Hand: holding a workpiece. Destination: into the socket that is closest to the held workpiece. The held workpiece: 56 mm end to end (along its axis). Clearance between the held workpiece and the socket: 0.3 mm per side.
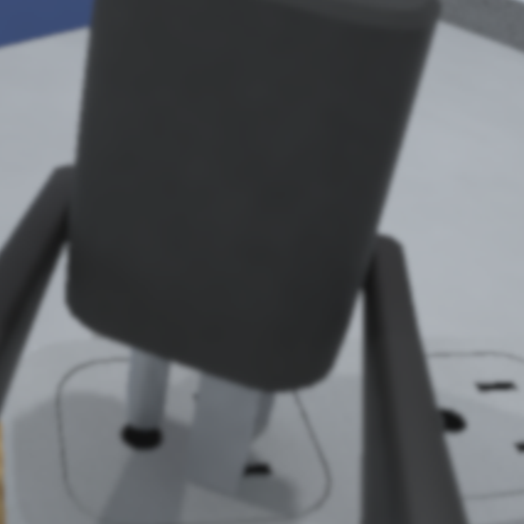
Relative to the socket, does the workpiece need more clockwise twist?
No.
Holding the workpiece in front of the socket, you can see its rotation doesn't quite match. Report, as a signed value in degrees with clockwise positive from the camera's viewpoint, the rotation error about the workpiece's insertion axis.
+31 degrees
